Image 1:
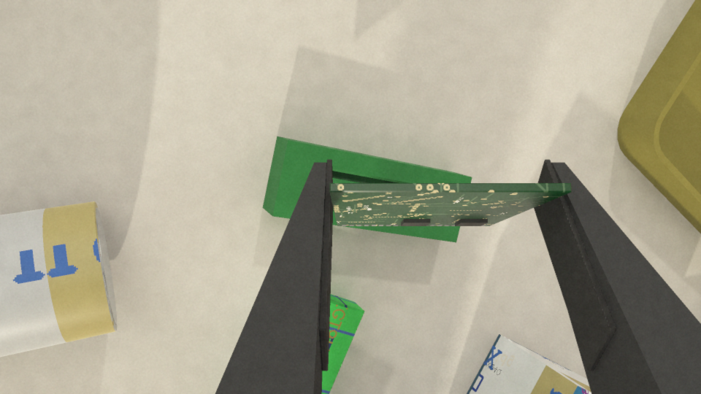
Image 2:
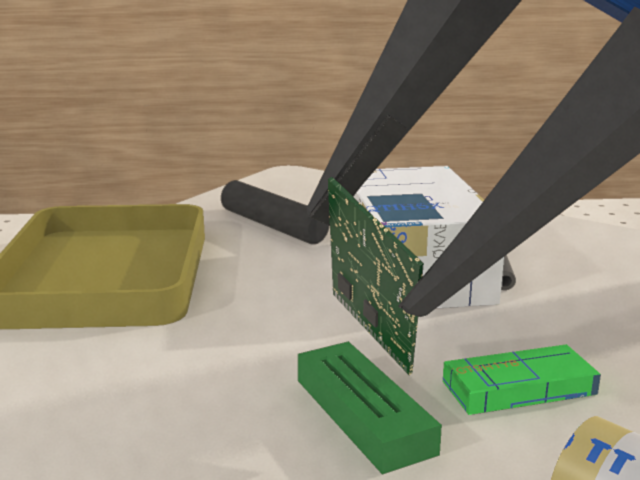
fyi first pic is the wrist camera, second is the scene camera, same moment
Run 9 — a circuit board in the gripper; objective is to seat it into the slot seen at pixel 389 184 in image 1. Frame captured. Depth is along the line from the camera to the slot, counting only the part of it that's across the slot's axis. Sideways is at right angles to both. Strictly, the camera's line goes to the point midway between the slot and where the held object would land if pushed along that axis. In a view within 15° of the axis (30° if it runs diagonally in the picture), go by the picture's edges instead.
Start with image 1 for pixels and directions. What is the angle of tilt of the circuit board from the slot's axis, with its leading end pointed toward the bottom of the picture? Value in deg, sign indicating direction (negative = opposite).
+9

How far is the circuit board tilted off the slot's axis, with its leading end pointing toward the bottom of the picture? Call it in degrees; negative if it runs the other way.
+9

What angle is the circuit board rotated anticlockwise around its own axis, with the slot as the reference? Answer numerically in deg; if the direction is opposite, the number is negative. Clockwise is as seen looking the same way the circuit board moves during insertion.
+9

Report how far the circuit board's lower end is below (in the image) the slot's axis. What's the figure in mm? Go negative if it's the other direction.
+7.6

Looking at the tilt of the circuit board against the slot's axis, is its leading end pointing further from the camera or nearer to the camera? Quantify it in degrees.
28° further

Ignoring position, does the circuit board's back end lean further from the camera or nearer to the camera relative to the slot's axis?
Nearer
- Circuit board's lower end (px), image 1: [413, 223]
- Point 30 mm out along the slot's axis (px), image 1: [440, 204]
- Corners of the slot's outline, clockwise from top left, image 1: [326, 169], [448, 192], [446, 198], [324, 176]
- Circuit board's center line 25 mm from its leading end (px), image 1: [424, 212]
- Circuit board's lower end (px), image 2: [371, 332]
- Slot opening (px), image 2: [350, 385]
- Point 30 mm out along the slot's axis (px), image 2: [352, 308]
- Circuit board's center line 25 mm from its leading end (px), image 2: [372, 290]
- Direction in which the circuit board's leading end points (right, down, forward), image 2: [0.04, 0.63, 0.77]
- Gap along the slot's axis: 19.0 mm
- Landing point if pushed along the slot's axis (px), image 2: [369, 380]
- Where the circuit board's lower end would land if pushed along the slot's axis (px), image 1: [383, 209]
